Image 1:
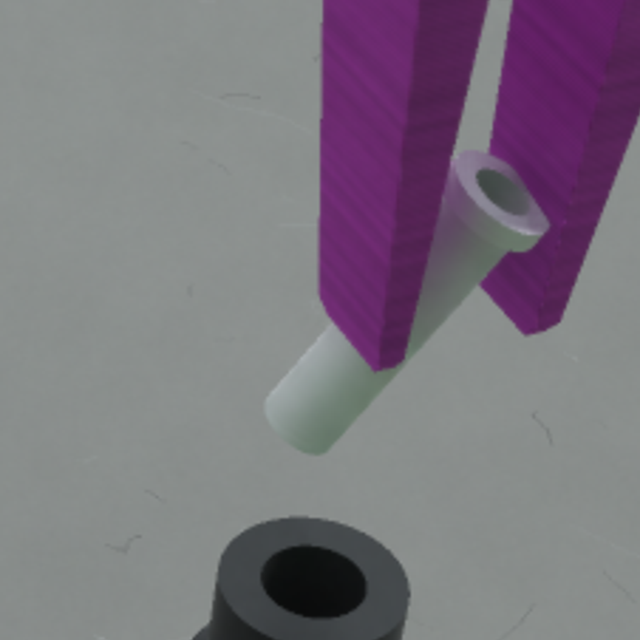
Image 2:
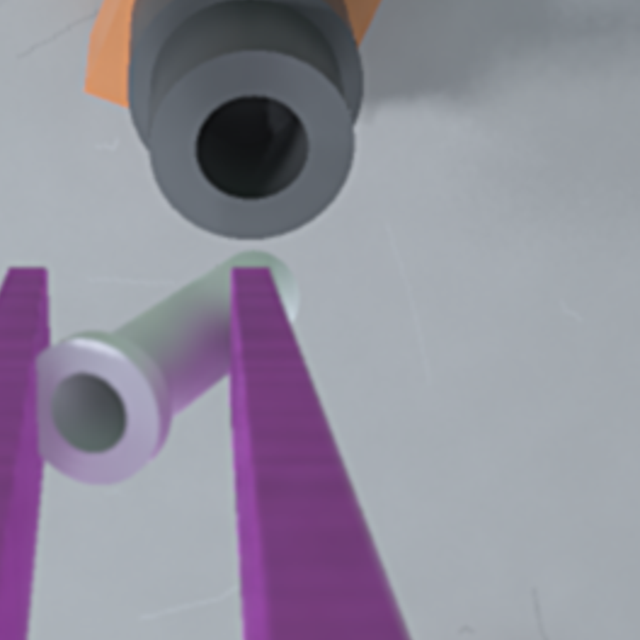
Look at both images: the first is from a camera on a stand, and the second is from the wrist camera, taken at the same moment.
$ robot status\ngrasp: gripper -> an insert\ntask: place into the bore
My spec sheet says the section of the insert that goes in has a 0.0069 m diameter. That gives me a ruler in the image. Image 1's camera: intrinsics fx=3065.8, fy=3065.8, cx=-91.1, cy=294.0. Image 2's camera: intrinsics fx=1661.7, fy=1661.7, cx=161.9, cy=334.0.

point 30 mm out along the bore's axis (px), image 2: (273, 336)
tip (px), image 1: (297, 423)
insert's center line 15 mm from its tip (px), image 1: (400, 308)
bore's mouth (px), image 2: (251, 148)
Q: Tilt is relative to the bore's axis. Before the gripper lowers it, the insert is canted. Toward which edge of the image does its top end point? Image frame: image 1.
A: Right
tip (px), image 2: (256, 294)
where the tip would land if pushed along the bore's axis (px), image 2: (248, 219)
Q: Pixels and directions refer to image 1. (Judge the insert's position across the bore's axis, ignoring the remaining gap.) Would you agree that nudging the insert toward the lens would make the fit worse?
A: No
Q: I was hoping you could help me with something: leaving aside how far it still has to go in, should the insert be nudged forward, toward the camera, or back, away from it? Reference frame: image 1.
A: forward
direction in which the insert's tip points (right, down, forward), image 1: [-0.49, 0.66, 0.57]
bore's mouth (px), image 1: (313, 581)
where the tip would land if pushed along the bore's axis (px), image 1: (279, 534)
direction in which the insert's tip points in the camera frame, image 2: [0.40, -0.27, 0.88]
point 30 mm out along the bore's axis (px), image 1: (361, 309)
